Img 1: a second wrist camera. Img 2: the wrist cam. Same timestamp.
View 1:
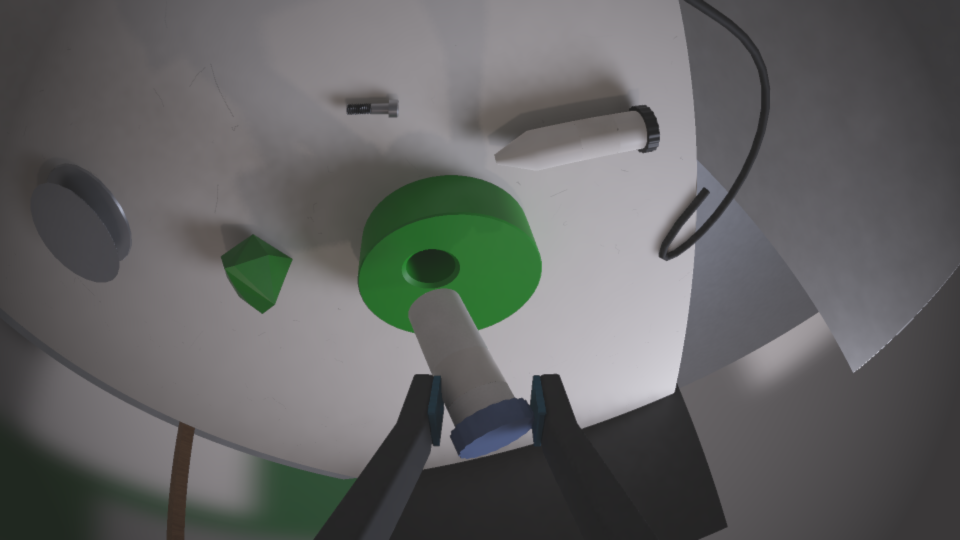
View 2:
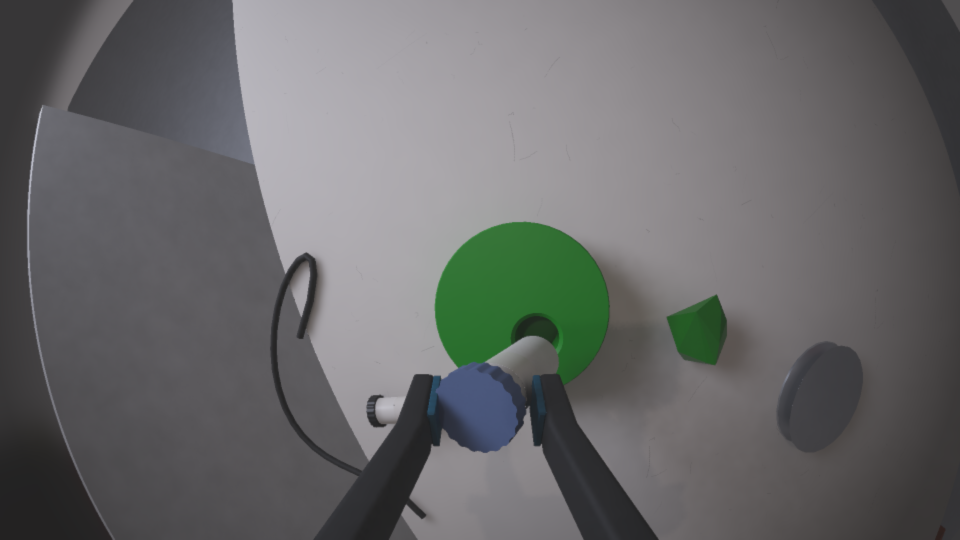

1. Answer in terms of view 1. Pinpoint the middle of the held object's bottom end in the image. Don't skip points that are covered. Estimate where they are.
(434, 306)

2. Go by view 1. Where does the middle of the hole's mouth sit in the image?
(431, 269)

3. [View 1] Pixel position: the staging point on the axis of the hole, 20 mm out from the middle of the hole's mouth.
(433, 303)

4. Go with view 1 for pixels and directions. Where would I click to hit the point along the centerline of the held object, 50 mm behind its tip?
(483, 409)

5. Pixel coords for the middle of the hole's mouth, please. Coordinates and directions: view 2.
(536, 338)

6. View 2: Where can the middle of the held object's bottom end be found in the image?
(534, 359)

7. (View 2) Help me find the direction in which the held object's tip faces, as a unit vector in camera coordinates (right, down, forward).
[0.44, -0.04, 0.90]

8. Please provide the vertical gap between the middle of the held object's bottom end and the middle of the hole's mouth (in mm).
25.2 mm

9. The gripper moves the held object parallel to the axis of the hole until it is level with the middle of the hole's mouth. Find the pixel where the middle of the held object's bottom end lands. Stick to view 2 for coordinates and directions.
(536, 347)

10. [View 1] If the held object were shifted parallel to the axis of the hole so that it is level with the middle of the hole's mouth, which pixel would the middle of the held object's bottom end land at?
(430, 263)

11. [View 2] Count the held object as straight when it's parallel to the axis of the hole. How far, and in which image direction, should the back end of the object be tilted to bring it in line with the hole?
16° to the right

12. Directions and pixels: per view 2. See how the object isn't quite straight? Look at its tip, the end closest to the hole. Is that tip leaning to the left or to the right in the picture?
Right

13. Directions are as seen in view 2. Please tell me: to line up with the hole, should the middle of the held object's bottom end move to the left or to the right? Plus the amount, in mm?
right, 0.3 mm

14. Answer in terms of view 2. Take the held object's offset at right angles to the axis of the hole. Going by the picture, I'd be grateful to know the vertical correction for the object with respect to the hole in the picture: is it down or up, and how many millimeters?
Up, 4.6 mm

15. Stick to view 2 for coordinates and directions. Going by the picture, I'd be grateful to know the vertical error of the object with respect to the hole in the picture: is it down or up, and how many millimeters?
Down, 4.6 mm

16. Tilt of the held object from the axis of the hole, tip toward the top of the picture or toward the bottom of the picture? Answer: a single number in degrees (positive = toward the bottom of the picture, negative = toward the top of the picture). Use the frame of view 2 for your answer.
-1
